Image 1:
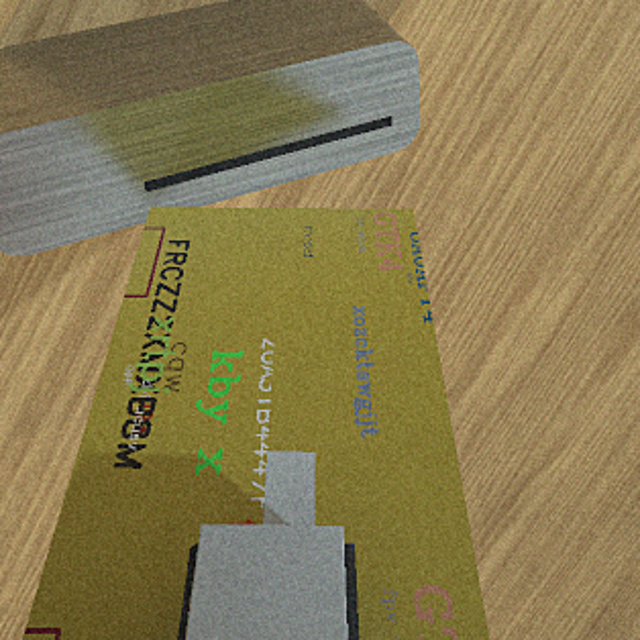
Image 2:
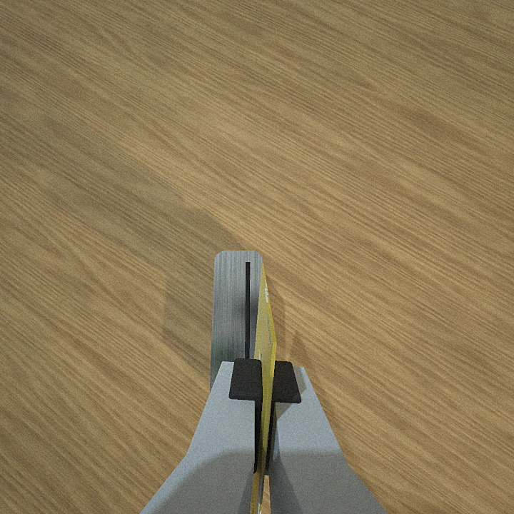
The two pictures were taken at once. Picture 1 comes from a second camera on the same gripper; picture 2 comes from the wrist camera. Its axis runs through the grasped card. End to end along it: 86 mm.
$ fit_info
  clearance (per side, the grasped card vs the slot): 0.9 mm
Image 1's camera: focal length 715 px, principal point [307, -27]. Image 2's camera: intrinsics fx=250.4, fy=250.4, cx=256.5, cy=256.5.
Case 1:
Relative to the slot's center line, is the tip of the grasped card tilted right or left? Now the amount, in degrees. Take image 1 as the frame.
right, 18.9 deg

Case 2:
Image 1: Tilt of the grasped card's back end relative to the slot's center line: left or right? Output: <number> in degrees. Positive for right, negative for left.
-18.9

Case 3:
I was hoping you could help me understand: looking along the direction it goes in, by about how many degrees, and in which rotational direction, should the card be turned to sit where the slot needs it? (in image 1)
4.6° counterclockwise

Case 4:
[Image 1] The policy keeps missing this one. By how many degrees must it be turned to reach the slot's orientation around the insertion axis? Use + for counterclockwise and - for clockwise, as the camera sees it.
4.6°

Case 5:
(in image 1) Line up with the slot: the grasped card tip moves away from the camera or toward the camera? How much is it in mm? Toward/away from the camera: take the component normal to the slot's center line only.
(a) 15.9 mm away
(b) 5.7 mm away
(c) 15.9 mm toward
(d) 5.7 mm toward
d

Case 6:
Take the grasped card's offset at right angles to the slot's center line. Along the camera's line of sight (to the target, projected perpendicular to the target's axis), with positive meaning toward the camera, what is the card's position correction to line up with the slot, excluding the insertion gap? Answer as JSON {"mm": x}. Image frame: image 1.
{"mm": 5.7}
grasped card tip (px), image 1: [281, 209]
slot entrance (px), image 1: [274, 152]
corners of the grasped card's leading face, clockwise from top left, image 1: [157, 206], [406, 208], [406, 211], [157, 209]
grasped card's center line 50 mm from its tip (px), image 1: [267, 459]
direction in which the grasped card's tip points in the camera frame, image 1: [0.01, -0.41, 0.91]
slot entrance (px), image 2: [247, 310]
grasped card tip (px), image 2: [258, 314]
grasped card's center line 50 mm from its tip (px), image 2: [259, 368]
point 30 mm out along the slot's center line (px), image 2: [243, 310]
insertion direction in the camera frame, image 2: [0.03, 0.20, 0.98]
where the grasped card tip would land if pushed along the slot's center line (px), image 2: [258, 313]
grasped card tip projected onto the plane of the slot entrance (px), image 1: [268, 179]
